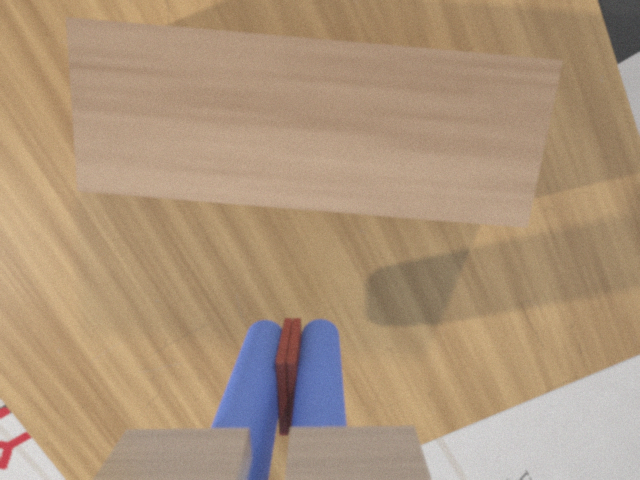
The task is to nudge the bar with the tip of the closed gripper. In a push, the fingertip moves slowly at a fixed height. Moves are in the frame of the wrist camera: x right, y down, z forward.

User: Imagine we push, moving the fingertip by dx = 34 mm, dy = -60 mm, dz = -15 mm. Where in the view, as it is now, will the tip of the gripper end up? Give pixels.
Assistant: (414, 144)

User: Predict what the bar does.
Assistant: It slides, and turns counterclockwise by about 25° (seen from above).
